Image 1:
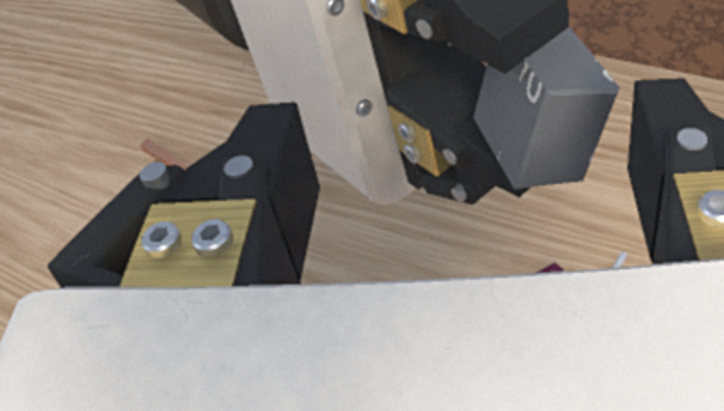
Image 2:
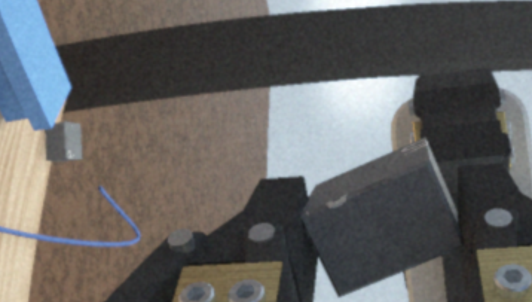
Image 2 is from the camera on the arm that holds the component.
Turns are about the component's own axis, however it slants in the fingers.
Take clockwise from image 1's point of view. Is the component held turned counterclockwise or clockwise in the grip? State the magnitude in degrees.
20° clockwise
